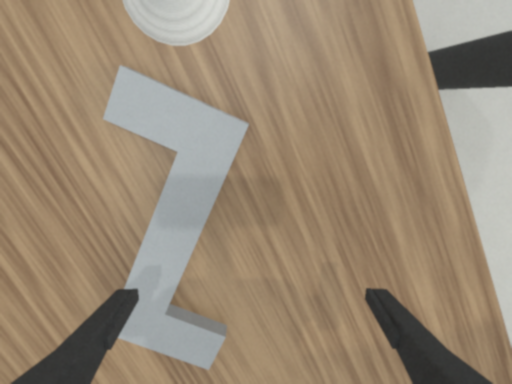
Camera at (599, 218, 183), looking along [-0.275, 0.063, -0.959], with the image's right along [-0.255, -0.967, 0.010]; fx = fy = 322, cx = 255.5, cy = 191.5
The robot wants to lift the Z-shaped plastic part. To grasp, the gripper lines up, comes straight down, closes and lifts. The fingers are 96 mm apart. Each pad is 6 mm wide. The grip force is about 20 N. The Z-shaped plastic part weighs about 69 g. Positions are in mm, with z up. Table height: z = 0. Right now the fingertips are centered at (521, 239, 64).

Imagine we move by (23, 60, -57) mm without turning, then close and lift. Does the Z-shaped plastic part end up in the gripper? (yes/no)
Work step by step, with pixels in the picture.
Open fingertips: (60, 227) and (224, 227)
Their height above the table: 7 mm
Way in: clear.
The fingers overlap it by 4 mm from their tips.
Width at the pads: 31 mm
Once gripped, the pads press on it about 15° from head-on.
Weight: about 69 g
Center of mass: (173, 235), 6 mm horizontally from the middle of where it's gripped
The pads can hold that.
Answer: yes

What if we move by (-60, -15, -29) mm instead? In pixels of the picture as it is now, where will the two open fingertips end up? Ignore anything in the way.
(219, 347) and (390, 347)

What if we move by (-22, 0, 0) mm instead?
(156, 336) and (372, 335)

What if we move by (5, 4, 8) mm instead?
(119, 296) and (360, 296)

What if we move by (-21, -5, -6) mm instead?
(170, 321) and (378, 321)

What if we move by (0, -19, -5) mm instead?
(183, 277) and (403, 277)

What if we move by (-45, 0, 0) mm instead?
(173, 376) and (380, 375)
